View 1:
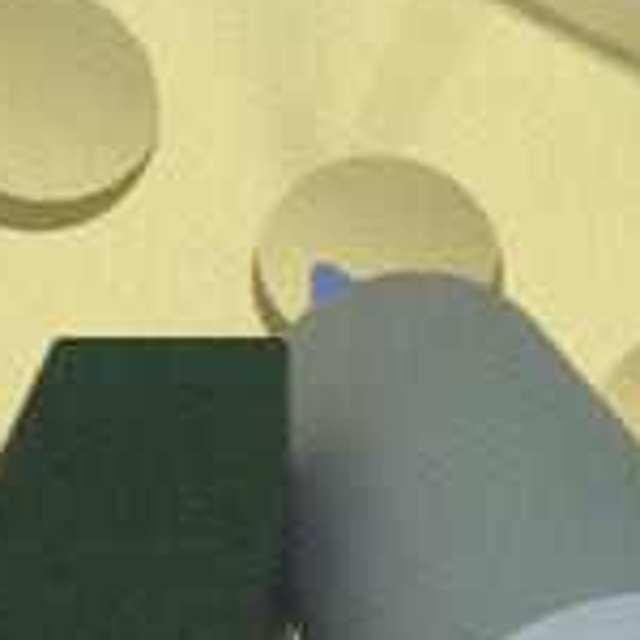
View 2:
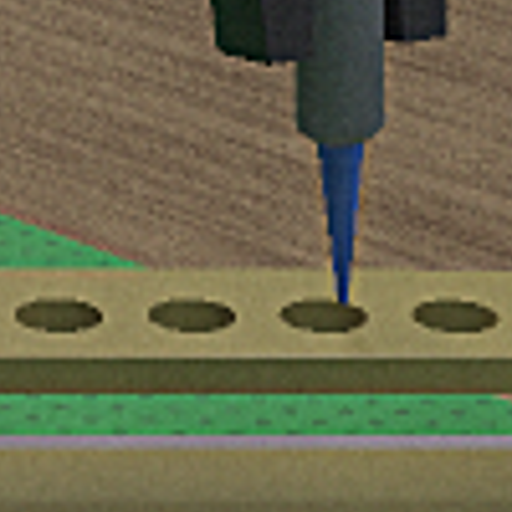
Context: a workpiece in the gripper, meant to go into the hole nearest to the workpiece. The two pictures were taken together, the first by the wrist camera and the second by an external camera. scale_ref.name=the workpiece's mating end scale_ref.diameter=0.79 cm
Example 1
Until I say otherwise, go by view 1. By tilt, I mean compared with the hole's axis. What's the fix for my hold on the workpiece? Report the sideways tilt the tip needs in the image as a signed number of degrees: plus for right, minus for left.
8°

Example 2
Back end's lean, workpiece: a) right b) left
a

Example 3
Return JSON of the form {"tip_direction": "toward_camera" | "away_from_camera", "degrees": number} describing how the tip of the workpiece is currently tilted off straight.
{"tip_direction": "away_from_camera", "degrees": 6}

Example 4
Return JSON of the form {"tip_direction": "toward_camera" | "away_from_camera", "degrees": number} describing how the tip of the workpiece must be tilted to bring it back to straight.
{"tip_direction": "toward_camera", "degrees": 6}

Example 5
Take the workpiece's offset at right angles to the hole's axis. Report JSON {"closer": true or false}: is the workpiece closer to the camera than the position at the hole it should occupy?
{"closer": true}

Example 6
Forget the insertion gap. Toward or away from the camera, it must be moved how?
Away from the camera

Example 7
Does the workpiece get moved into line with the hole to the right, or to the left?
right

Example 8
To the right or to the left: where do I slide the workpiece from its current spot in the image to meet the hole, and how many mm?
To the right, 2.9 mm
